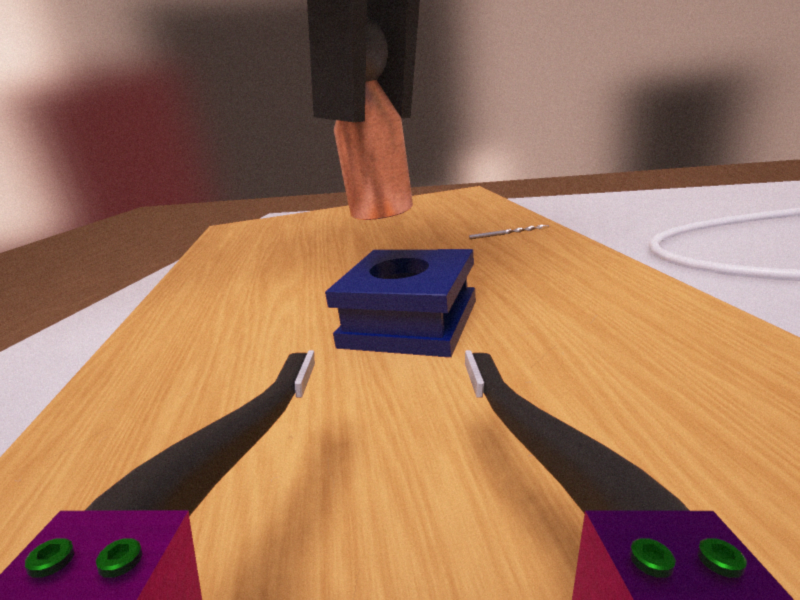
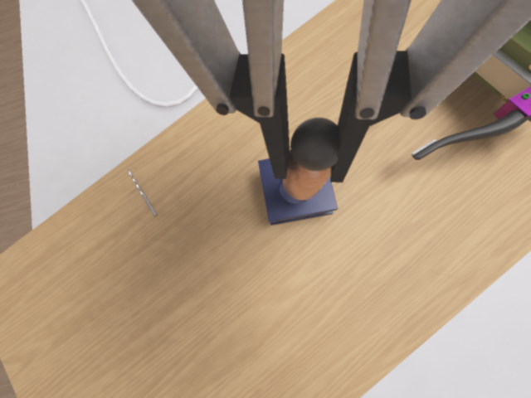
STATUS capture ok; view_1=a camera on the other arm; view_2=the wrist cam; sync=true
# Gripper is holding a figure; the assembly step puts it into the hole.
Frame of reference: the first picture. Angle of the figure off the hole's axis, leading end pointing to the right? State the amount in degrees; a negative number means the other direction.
2

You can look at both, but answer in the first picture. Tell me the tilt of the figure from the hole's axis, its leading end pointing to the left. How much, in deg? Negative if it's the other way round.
-2

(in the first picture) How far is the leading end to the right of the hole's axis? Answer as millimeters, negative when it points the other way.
-5

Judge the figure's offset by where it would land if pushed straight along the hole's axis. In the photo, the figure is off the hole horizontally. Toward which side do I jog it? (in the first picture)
The right side

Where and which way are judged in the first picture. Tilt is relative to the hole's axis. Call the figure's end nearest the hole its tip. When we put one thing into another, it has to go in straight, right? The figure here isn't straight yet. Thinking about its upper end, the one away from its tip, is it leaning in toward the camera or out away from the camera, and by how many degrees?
In toward the camera, 2 degrees.

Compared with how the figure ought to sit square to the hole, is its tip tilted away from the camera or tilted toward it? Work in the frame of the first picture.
Away from the camera
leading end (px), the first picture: [381, 210]
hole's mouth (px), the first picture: [399, 267]
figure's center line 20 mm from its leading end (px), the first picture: [374, 163]
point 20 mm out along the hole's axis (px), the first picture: [394, 225]
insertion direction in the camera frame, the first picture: [0.12, 0.91, 0.39]
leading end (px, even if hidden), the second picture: [302, 181]
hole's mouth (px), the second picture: [296, 186]
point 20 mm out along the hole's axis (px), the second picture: [297, 179]
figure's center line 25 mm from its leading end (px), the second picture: [306, 169]
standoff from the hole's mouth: 28 mm
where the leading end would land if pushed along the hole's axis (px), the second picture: [300, 190]
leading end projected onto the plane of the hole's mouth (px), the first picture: [389, 269]

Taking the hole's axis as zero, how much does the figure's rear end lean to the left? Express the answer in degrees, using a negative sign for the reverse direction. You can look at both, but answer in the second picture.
-3

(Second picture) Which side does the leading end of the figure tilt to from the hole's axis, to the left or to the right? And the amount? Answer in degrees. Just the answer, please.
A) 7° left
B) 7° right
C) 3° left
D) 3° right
C
